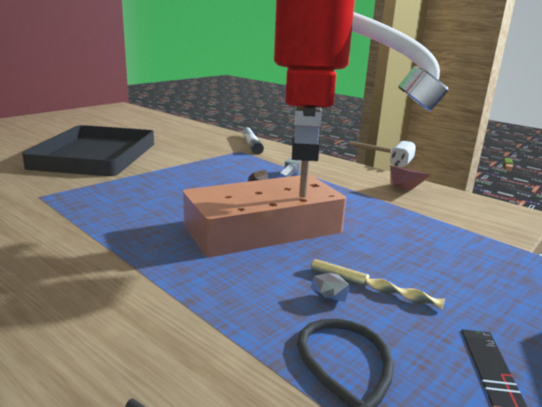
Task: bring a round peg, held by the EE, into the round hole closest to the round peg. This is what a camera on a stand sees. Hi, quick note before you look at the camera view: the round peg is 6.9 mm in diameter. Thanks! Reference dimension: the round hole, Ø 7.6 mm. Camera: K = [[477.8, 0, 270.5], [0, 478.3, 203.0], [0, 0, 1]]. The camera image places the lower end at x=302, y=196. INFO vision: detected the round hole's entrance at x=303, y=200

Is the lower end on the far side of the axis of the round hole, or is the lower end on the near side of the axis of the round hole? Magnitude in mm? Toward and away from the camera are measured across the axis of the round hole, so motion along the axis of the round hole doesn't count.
Can't tell exactly from this view: probably between 4.0 mm to the near side and 6.0 mm to the far side. I'd look again from closer, or from another side.

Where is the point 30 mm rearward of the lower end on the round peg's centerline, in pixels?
x=305, y=165

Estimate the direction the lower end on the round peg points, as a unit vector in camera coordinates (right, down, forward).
[-0.05, 0.92, 0.38]

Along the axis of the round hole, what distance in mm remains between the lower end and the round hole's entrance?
2.1 mm

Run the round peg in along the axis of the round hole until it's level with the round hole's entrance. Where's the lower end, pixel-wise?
x=302, y=198
